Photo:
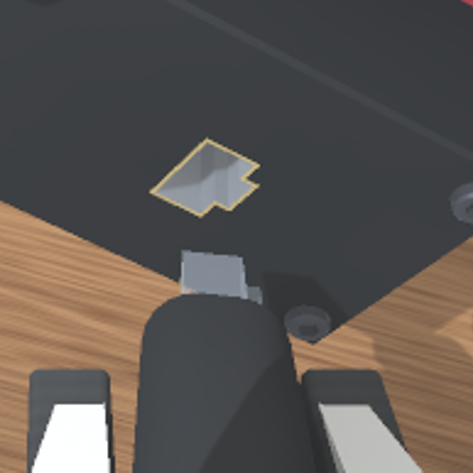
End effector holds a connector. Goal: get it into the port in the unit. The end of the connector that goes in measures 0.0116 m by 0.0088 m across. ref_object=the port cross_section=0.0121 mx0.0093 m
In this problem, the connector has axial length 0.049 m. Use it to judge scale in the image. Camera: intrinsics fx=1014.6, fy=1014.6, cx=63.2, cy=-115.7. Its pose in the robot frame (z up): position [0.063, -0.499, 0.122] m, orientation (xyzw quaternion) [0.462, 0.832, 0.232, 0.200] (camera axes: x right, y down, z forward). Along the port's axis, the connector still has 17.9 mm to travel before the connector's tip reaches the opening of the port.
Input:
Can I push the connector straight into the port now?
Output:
No. Swing the connector's back end 28° to the far side, pivoting on its leading end. Roll it 30° clockwise, as seen from its back end. Shift the connector 0.6 mm left and 1.0 mm to the far side. Then push it straight in.
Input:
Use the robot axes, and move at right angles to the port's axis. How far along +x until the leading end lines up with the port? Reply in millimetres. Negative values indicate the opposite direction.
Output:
1.2
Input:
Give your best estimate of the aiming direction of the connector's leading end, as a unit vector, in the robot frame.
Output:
[0.41, 0.24, -0.88]
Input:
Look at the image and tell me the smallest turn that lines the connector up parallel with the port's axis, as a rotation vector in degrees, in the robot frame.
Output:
[-15, 24, 0]
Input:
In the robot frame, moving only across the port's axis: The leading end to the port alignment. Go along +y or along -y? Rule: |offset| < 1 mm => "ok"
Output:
ok
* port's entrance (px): (203, 178)
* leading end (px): (208, 301)
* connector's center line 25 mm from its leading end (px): (216, 448)
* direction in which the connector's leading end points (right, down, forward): [0.11, -0.11, 0.99]
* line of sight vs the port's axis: 51°
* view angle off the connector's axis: 29°
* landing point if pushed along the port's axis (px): (208, 174)
